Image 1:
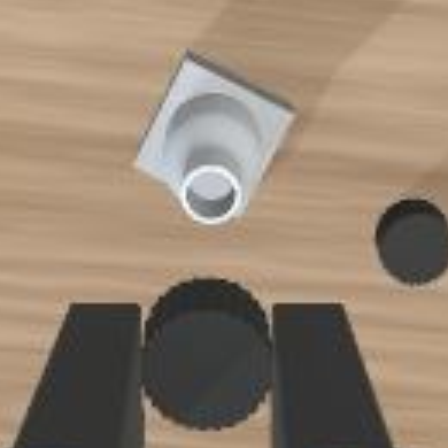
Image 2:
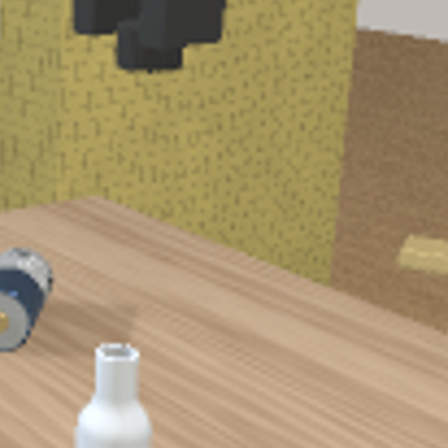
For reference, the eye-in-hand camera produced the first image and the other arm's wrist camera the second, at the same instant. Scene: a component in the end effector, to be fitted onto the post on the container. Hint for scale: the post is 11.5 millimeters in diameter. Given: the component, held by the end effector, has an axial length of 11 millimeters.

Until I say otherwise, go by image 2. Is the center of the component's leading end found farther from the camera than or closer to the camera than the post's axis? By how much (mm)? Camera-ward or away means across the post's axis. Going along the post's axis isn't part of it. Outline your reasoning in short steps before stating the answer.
Image 2: leading end at (148, 66), post at (117, 352)
Image 1: leading end at (207, 336), post at (210, 195)
Let g be the gap along the axis, d the offset away from image 2's camera, and s the offset to the right in image 2
s ≈ 4.3 mm
In image 2 it looks 74.9 mm out along the axis: 0.92 g + 0.4 d = 74.9
In image 1 it looks 18.7 mm out along the axis: 0.3 g - 0.64 d - 0.71 s = 18.7
Solving: g = 79.9 mm, d = 3.5 mm
Final answer: 3.5 mm farther
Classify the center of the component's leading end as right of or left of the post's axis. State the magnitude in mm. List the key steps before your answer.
Leading end at (148, 66), post at (117, 352)
Gap along the axis ≈ 80.2 mm
Pushed straight on, it lands at (133, 348)
Its miss has a component of 15.8 px right
Scale that way ≈ 3.65 px/mm
Offset = 15.8 / 3.65 = 4.3 mm
Final answer: 4.3 mm right
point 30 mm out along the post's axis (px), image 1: (208, 248)
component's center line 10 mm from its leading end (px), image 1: (206, 367)
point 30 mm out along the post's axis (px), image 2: (122, 250)
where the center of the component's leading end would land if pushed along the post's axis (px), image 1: (213, 167)
